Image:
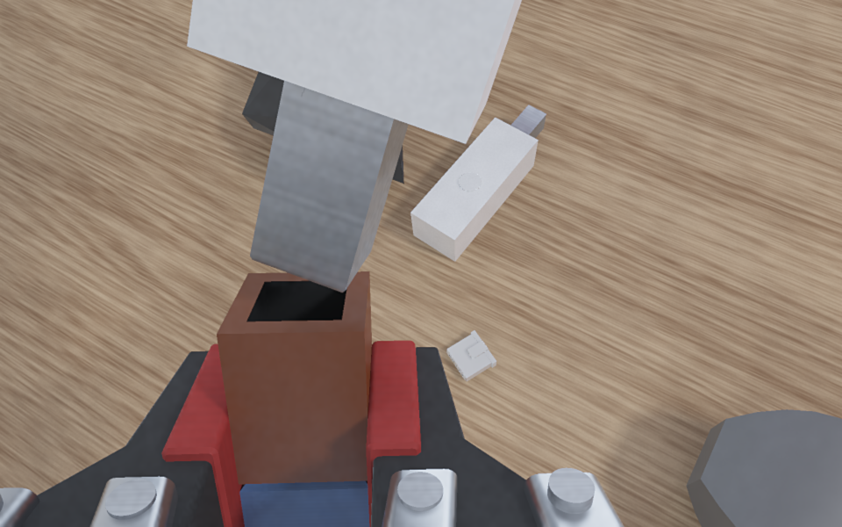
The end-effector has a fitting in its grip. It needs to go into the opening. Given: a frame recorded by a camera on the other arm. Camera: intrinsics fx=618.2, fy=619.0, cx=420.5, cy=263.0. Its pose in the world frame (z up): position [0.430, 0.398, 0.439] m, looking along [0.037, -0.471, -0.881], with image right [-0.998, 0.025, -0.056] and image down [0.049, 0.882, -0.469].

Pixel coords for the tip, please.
(313, 257)

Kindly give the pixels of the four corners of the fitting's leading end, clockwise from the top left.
(252, 259), (287, 227), (367, 255), (342, 292)

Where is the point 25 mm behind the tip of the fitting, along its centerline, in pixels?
(369, 33)

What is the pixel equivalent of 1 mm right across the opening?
8.2

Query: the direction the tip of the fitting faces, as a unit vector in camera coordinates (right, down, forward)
[-0.29, 0.86, 0.43]

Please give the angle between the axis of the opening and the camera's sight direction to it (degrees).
64°

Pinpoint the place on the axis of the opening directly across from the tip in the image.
(296, 244)

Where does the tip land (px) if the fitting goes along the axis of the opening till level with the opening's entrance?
(317, 314)

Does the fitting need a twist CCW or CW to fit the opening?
It needs a 12° twist CCW.

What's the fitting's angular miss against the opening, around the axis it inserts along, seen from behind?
12 degrees clockwise

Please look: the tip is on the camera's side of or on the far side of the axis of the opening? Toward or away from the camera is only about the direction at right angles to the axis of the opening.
Camera's side

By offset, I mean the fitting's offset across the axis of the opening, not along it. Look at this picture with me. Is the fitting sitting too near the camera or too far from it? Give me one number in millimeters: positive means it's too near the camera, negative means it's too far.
+4.4 mm

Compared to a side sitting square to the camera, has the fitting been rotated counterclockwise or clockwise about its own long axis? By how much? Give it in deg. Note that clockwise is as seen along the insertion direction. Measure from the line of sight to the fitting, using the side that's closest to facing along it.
Clockwise, 13°

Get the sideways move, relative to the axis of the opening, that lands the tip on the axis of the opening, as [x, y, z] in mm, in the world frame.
[2.7, -3.1, -2.3]

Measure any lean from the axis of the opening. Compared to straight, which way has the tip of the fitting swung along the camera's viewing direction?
Away from the camera

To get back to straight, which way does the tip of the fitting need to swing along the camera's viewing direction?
Toward the camera

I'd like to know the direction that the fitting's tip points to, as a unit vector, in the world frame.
[0.35, 0.55, -0.76]

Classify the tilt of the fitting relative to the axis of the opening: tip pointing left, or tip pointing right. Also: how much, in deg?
Left, 16°

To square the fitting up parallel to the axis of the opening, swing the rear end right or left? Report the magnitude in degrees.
Left, 16°

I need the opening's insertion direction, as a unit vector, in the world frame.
[0.06, 0.62, -0.78]

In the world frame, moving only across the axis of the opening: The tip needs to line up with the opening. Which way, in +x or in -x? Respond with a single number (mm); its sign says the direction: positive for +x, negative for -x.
2.7
